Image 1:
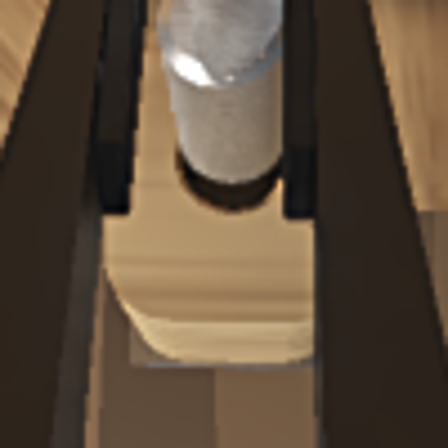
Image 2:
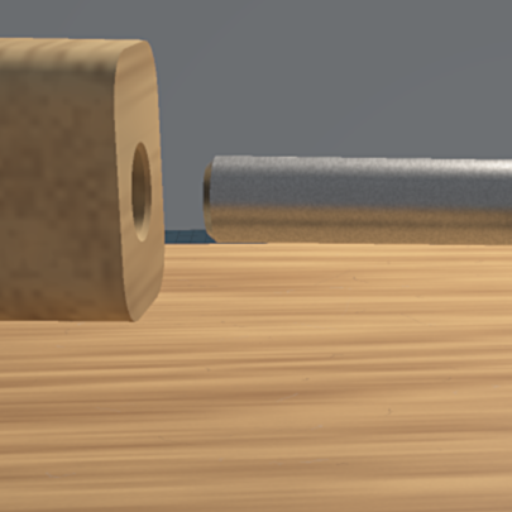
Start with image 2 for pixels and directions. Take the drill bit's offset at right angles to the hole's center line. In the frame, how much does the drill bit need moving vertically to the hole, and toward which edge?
1 mm, toward the top edge
